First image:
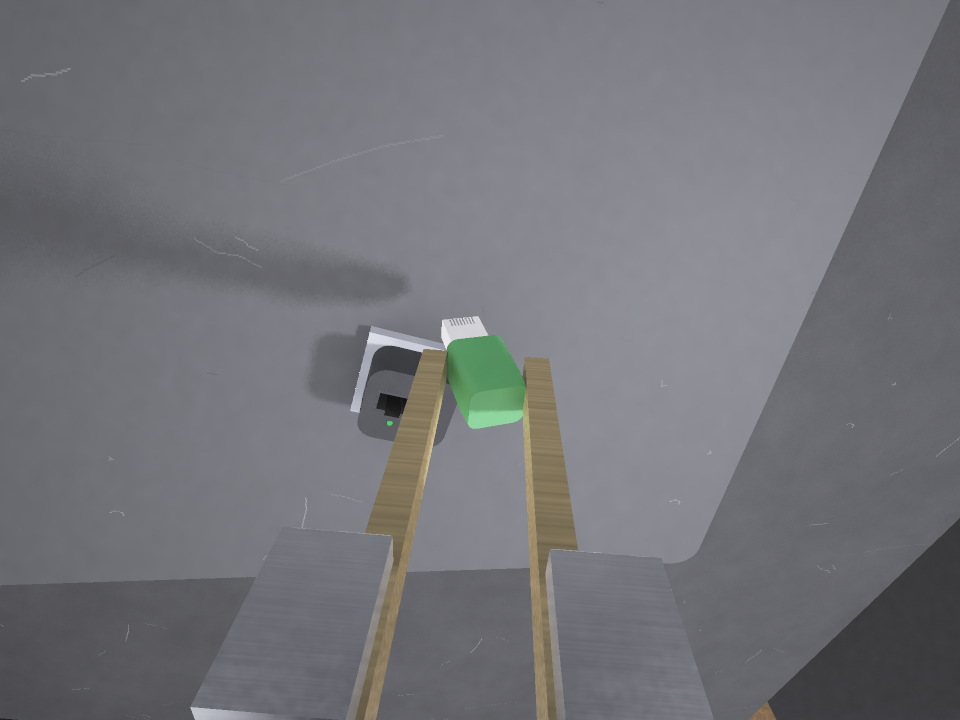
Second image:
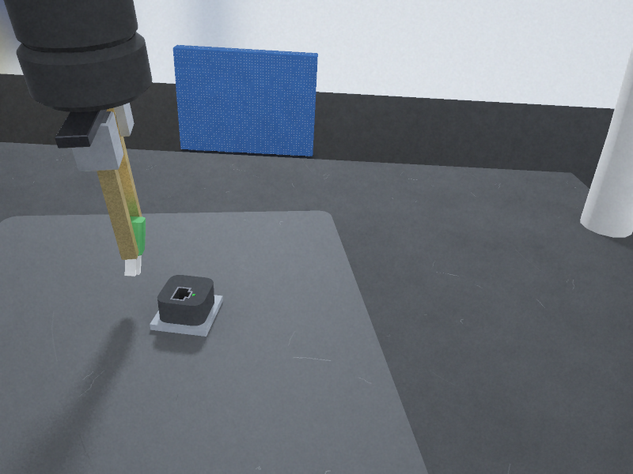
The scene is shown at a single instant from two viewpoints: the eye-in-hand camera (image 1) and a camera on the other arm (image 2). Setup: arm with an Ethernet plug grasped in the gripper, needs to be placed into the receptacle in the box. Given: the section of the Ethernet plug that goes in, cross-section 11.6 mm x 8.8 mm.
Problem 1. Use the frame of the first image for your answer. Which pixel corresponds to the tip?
(459, 326)

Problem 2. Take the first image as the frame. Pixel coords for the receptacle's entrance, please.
(395, 404)

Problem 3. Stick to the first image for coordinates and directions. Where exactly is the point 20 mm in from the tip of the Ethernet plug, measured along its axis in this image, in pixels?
(478, 366)

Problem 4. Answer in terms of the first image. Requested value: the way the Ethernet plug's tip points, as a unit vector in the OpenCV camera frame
[-0.30, -0.61, 0.73]

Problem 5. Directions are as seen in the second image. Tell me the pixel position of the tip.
(131, 273)

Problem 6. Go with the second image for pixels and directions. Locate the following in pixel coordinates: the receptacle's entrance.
(180, 293)

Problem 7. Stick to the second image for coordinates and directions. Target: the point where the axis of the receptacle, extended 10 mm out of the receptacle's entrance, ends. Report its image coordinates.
(179, 280)

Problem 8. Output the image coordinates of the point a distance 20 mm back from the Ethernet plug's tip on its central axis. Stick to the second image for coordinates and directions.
(132, 244)

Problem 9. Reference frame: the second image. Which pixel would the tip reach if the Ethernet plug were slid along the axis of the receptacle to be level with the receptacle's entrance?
(132, 277)

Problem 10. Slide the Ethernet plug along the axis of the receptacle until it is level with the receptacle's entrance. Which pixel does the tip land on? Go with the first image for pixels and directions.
(459, 321)

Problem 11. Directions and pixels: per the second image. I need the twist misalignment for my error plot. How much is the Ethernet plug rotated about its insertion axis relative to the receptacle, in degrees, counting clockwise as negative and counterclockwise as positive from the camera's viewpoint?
15°

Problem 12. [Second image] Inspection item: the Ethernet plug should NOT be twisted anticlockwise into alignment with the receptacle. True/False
True

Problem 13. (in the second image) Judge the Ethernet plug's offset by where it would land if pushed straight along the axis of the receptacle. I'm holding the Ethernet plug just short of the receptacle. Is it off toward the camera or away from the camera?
It's off away from the camera.

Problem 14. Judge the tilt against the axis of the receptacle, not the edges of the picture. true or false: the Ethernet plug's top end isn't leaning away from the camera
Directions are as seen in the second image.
false

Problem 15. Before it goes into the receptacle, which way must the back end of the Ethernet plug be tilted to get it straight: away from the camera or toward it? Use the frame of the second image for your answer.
The back end must be tilted 12° toward the camera.

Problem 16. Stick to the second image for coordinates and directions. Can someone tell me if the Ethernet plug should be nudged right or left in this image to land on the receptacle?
It should be nudged right.

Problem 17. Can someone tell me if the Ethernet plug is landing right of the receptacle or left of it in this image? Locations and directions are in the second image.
It's landing left of it.

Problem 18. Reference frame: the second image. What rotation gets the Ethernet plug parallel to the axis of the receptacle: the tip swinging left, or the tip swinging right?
right

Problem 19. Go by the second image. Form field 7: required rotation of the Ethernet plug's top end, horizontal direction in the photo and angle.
Left, 9°

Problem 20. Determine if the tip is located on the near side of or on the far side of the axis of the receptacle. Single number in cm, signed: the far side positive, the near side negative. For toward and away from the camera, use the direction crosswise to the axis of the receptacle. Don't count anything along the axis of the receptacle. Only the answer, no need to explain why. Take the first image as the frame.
-3.37

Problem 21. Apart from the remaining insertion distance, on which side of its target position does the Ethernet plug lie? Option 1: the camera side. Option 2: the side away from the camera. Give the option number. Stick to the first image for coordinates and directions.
1
